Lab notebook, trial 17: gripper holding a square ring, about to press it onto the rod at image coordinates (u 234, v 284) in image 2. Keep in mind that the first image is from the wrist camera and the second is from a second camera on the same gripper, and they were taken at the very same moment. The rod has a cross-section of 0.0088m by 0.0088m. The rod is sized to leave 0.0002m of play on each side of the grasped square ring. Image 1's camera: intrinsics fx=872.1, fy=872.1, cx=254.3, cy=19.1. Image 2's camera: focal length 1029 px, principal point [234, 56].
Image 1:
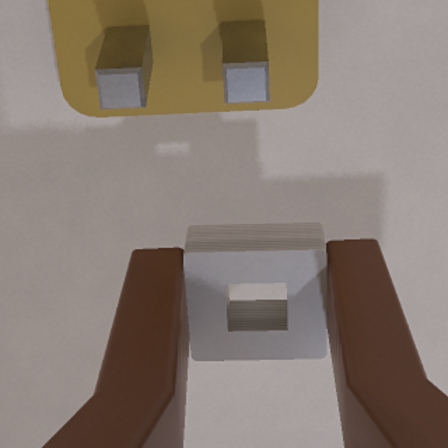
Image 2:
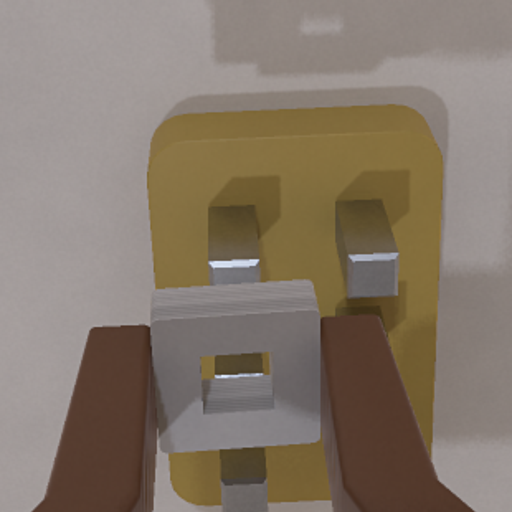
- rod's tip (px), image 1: [246, 85]
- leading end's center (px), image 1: [257, 277]
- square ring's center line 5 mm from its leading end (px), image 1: [257, 299]
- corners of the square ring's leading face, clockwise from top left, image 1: [186, 224], [323, 221], [324, 327], [194, 329]
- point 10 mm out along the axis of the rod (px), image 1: [247, 112]
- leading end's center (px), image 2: [234, 349]
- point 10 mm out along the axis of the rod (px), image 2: [236, 319]
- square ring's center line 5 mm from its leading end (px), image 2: [237, 374]
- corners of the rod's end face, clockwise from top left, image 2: [213, 268], [255, 266], [256, 301], [215, 303]
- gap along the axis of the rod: 0.0367 m
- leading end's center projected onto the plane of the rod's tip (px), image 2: [229, 211]
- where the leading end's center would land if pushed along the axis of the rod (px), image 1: [251, 149]

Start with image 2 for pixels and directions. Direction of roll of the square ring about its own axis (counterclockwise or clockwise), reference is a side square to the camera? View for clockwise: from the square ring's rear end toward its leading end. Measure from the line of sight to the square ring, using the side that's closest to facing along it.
clockwise

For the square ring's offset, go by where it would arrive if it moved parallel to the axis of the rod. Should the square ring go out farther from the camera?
Yes

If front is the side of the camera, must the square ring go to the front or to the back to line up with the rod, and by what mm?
To the back, 14.6 mm.
